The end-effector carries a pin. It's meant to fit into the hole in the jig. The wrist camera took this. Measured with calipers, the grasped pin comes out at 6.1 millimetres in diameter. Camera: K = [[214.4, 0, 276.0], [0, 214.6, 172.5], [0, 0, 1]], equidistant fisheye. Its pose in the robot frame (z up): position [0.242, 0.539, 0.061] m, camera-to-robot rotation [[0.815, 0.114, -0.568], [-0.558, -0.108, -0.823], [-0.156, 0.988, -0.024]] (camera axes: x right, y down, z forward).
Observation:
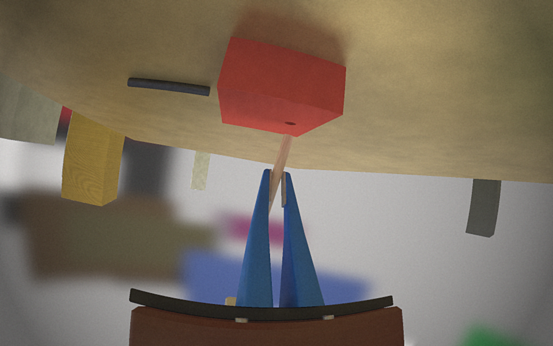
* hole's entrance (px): [290, 123]
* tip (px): [289, 135]
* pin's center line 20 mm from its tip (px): [278, 168]
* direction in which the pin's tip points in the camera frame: [0.30, -0.95, 0.05]
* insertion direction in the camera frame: [0.16, -0.99, 0.02]
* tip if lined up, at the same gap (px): [288, 136]
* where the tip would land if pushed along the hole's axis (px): [290, 123]
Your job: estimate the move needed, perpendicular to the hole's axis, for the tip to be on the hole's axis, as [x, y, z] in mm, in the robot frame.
[-0.8, -0.6, 0.0]
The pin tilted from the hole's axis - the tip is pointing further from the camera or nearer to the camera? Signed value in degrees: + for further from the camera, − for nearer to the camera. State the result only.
2
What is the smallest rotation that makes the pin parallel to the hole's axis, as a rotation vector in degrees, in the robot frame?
[6, 6, 0]
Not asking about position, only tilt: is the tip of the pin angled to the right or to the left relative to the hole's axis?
right
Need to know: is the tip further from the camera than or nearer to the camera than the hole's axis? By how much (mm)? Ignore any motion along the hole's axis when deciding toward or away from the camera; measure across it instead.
Hard to tell from this view: somewhere between 5 mm nearer and 5 mm further. I'd look again from closer, or from another side.
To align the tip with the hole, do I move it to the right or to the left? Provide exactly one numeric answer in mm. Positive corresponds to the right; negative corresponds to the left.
0
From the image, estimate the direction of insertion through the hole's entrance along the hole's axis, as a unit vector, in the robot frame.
[0.00, 0.00, -1.00]
